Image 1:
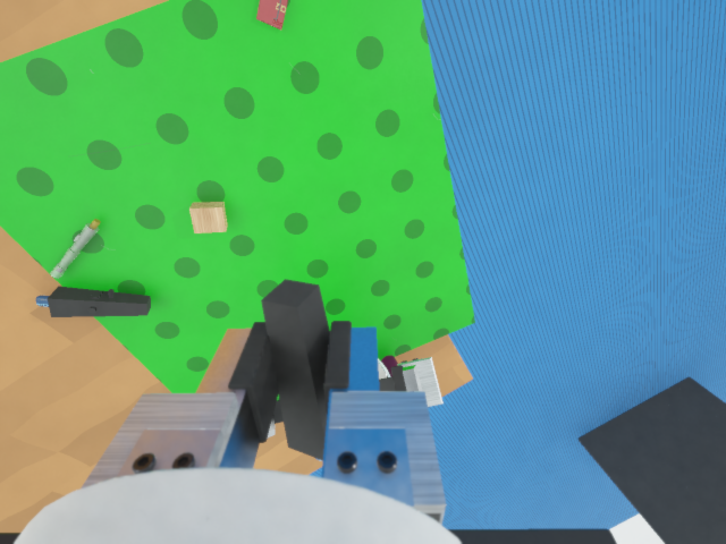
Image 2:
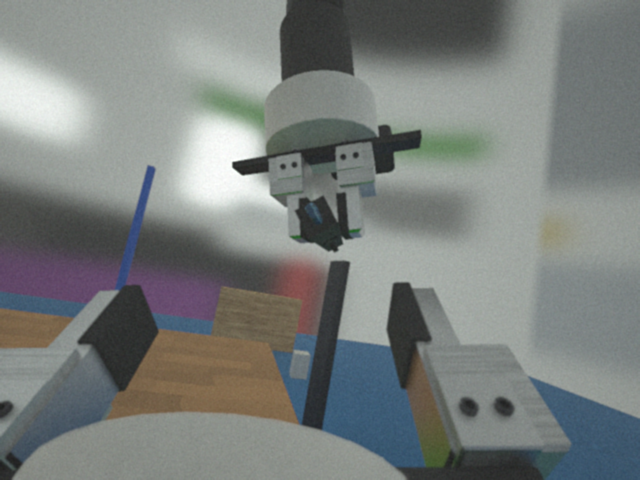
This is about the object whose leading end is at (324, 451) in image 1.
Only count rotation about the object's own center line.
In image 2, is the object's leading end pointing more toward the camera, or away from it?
toward
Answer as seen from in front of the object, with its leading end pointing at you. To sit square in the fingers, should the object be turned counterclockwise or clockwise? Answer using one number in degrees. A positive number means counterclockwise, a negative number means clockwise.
-23
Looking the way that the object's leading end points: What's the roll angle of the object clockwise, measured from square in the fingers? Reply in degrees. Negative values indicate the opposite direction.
23
